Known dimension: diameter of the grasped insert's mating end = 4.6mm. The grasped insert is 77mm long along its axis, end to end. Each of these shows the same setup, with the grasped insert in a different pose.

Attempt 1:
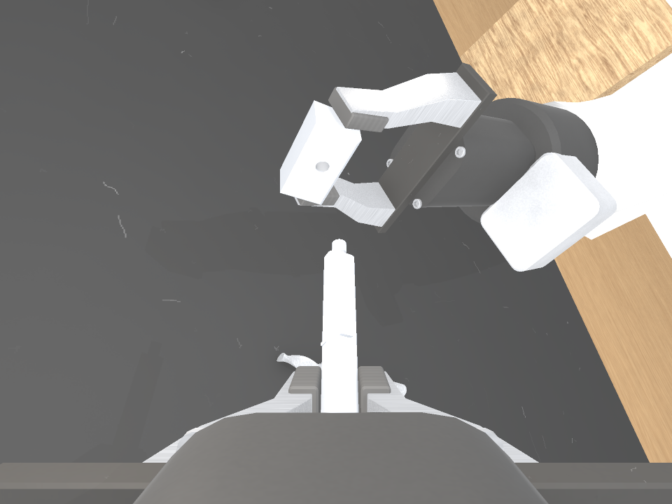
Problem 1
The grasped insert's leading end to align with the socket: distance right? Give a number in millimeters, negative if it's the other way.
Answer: -2.9
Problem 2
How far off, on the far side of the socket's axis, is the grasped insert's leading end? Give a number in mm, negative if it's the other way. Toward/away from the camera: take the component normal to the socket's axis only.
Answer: -0.9
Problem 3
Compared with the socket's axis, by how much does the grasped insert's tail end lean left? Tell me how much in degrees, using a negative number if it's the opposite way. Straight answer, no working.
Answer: 5
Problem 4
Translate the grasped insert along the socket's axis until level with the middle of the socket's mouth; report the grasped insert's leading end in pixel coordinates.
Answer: (329, 164)

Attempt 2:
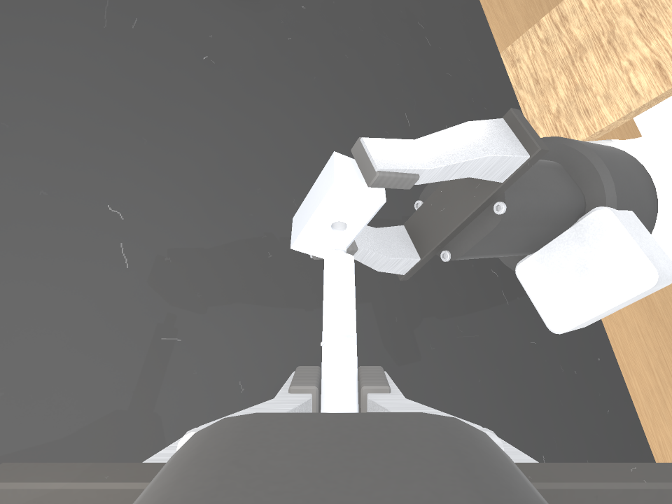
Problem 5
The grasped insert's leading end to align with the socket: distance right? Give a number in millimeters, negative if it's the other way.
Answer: 0.0
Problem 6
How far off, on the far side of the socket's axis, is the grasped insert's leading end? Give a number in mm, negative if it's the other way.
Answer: 0.0
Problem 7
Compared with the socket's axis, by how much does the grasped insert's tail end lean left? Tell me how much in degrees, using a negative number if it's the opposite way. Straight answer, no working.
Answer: 0
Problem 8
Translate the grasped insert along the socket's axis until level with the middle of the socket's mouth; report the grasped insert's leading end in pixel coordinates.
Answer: (339, 227)

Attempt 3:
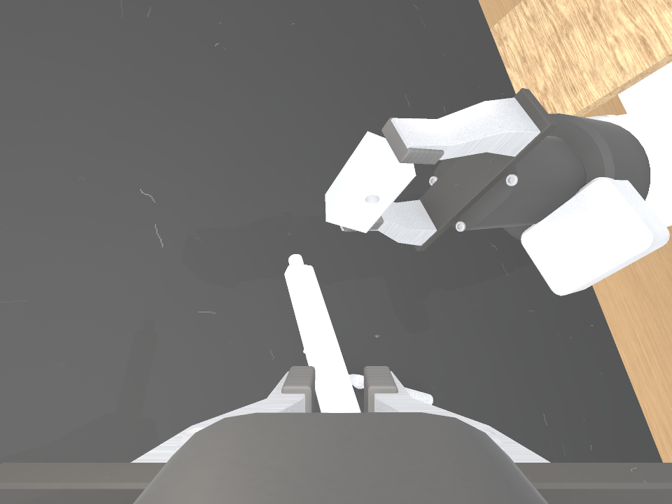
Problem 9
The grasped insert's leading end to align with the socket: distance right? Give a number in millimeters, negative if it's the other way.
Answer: 28.0
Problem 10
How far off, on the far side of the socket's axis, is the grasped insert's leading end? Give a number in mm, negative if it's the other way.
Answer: -2.1
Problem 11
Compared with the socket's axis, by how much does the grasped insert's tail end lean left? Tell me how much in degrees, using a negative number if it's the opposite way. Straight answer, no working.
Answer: -14
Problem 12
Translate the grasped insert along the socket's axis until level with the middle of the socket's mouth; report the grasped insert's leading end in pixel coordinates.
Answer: (296, 199)

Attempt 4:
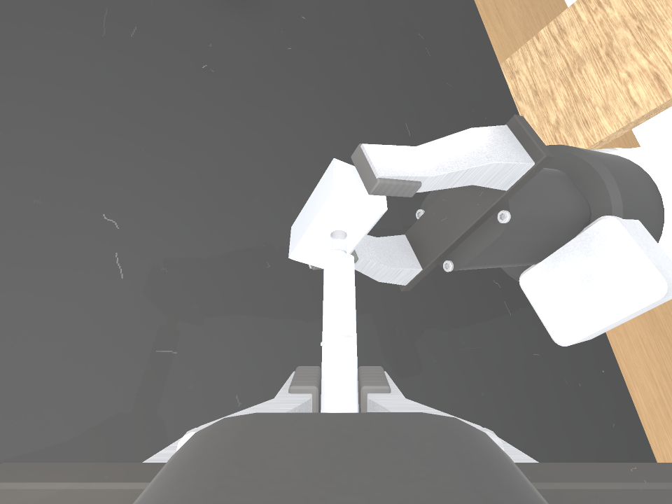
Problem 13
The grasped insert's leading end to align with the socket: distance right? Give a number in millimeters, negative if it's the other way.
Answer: -0.1
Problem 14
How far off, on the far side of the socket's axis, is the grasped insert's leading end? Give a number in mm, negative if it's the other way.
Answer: 1.8
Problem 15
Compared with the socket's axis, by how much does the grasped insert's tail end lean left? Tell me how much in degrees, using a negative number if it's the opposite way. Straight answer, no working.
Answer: 0
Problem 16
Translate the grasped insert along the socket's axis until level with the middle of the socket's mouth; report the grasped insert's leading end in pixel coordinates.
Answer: (339, 239)

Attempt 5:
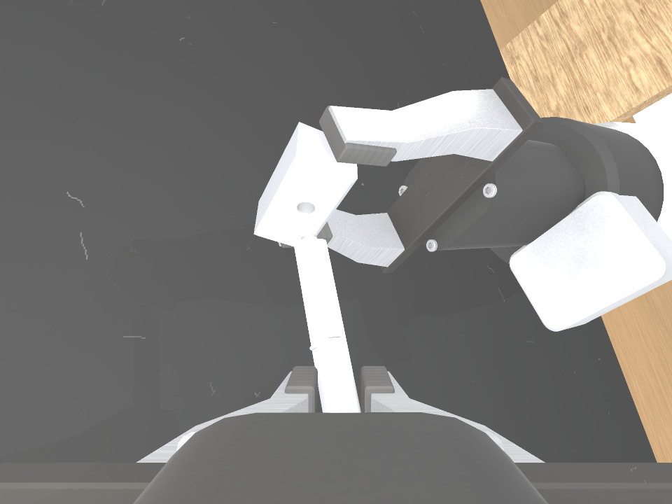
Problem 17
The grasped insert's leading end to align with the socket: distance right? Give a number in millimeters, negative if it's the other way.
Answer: -0.5
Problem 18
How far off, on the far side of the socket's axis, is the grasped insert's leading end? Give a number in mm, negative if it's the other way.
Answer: 3.4
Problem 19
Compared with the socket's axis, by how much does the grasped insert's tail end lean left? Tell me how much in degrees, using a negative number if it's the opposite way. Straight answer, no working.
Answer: -12
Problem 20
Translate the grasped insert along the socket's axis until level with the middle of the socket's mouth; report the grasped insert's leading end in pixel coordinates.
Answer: (307, 216)

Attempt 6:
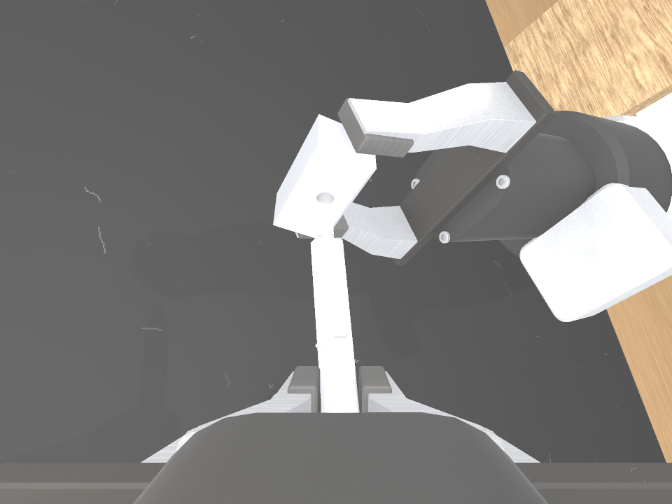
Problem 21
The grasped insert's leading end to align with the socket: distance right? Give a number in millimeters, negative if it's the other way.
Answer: -0.2
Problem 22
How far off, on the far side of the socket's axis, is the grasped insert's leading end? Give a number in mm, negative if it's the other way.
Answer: 3.3
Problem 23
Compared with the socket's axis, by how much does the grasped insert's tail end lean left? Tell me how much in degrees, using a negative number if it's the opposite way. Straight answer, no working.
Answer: -5
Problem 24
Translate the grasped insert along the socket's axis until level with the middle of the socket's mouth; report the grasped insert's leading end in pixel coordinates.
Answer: (325, 206)

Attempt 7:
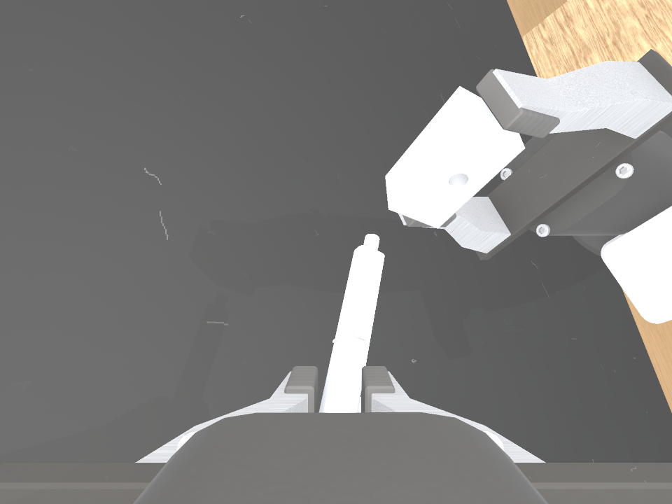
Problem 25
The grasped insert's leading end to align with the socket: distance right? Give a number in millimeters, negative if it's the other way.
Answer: 26.7
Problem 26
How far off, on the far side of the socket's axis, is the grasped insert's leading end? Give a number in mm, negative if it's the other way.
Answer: 17.6
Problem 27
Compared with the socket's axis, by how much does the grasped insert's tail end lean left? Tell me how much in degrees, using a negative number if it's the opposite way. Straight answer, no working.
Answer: 13
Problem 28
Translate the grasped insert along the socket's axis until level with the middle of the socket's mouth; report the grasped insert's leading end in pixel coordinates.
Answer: (372, 236)

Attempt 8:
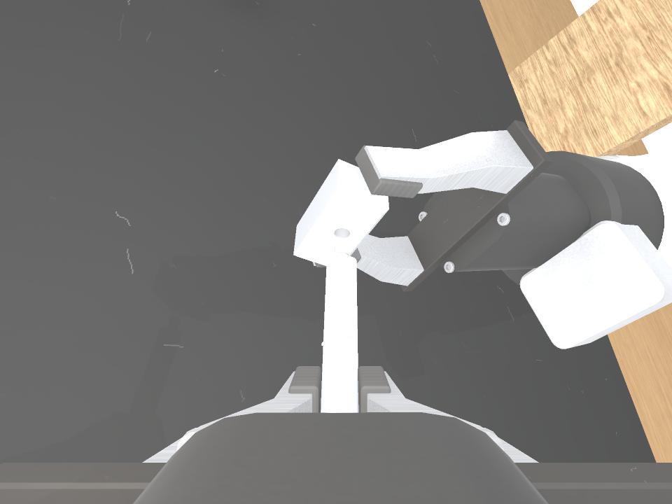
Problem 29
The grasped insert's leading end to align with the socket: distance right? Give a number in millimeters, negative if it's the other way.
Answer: 0.0
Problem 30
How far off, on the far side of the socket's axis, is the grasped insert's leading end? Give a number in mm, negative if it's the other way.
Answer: -0.2
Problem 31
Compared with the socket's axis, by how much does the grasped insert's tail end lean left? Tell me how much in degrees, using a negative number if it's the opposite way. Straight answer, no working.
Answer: 0
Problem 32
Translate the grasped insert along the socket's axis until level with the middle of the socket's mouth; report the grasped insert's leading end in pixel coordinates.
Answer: (342, 233)
